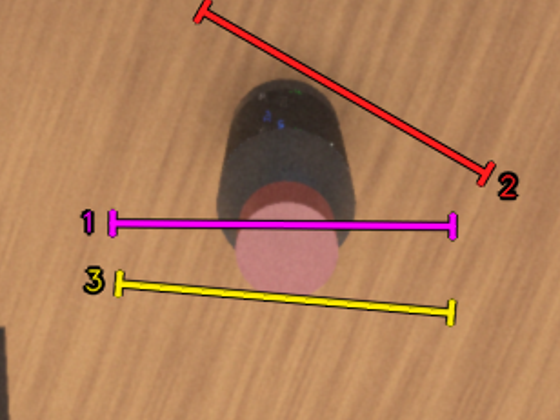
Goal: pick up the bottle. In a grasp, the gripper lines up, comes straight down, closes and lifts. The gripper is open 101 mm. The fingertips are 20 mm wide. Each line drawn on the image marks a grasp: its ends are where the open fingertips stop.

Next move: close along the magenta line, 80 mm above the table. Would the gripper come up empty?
No
